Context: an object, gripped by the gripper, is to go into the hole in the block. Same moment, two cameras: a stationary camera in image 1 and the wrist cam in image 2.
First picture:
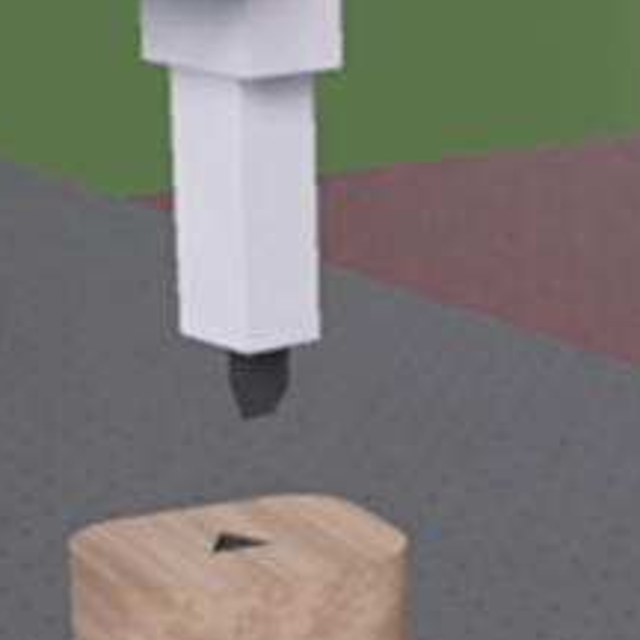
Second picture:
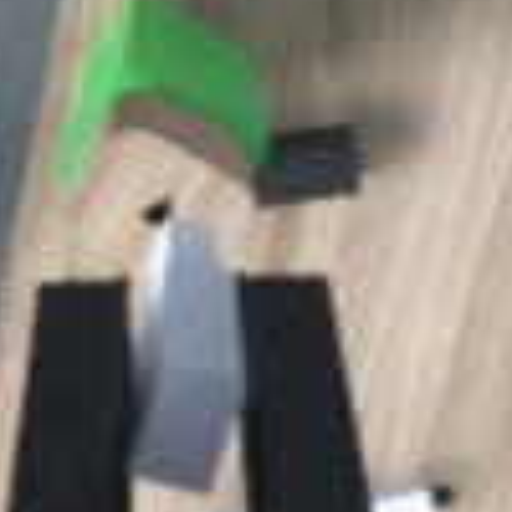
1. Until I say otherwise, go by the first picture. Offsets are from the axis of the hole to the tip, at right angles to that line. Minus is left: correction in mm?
-2 mm
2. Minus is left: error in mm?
2 mm
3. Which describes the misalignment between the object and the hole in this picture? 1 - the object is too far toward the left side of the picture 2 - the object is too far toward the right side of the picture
2
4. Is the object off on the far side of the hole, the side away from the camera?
Yes
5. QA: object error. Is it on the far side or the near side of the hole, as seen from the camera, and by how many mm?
Far side, 3 mm
